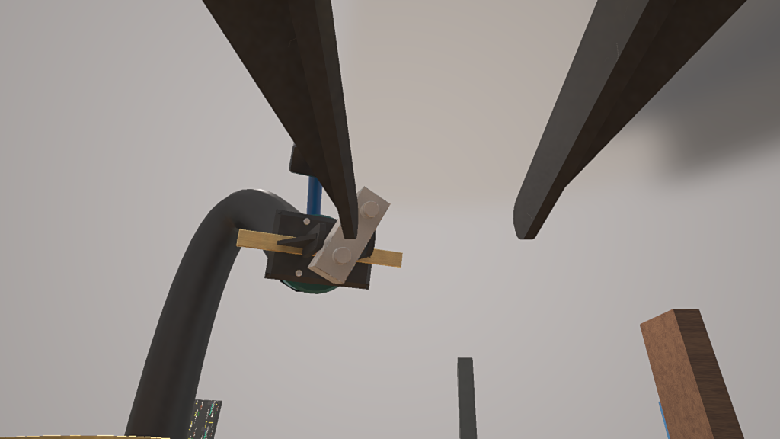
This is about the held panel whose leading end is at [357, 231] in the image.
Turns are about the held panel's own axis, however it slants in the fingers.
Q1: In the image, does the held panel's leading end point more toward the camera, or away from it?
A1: toward
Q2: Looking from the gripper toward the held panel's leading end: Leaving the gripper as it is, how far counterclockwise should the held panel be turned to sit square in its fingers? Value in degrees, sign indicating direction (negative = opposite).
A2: -24
